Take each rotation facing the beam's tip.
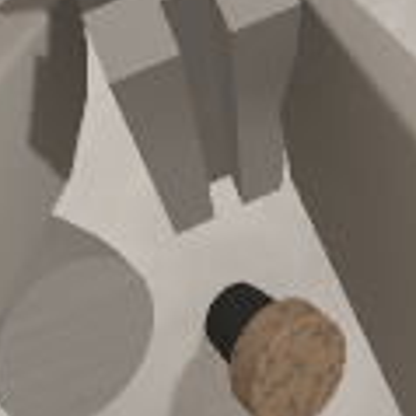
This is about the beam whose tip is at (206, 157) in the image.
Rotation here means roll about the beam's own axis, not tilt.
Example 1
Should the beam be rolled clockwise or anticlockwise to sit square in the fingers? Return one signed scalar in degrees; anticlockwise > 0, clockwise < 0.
23.4
